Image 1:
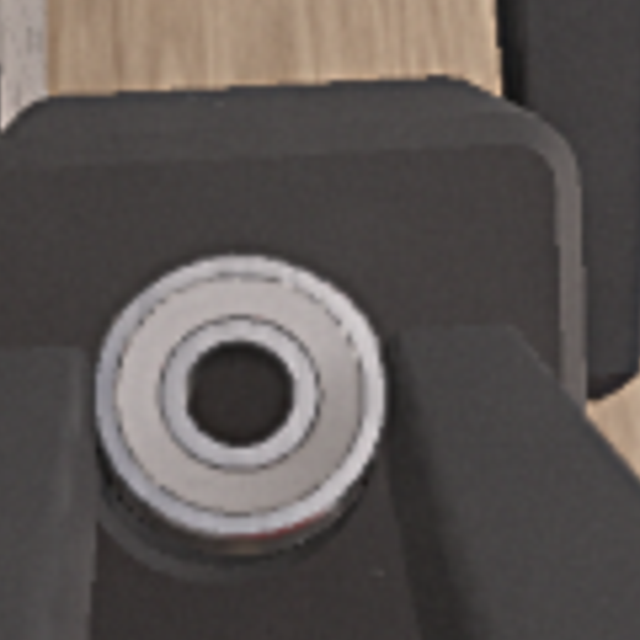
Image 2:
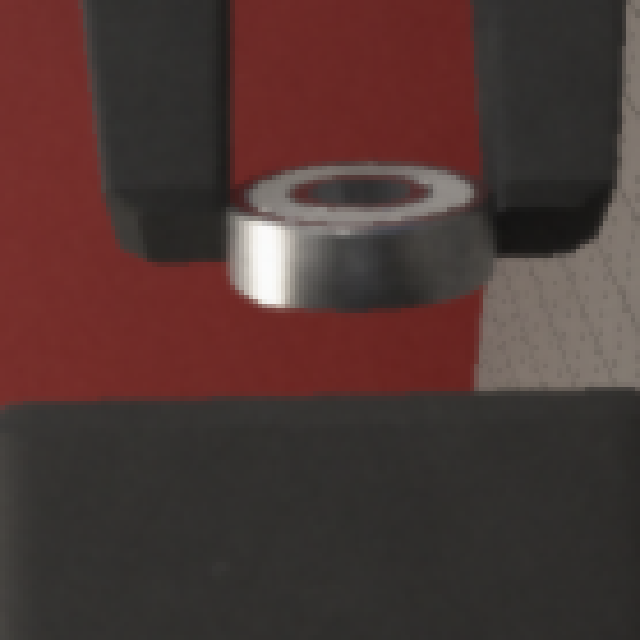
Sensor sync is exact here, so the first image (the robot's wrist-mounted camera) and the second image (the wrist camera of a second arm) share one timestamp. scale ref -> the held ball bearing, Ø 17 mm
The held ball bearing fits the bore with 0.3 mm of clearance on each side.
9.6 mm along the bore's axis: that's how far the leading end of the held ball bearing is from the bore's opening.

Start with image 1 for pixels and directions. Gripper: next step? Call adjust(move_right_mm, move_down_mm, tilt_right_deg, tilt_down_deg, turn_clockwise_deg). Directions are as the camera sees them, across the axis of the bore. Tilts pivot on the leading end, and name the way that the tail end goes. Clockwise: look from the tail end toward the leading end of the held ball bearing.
adjust(-0.8, 4.0, 1, 28, 0)
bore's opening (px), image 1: [223, 441]
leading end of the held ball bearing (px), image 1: [239, 415]
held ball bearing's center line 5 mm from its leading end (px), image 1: [239, 393]
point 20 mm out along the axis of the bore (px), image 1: [227, 529]
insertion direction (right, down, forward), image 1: [-0.01, 0.02, 1.00]
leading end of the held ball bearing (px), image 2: [361, 269]
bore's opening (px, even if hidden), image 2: [379, 424]
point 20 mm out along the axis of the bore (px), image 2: [371, 128]
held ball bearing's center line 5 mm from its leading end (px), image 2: [359, 193]
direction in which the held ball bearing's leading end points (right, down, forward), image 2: [0.02, 0.94, 0.33]
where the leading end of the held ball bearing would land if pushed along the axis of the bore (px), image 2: [365, 419]
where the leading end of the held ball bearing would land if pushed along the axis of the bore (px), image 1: [236, 381]

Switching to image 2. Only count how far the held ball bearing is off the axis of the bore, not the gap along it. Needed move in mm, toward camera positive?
-4.0 mm

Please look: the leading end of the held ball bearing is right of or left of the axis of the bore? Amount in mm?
0.9 mm left
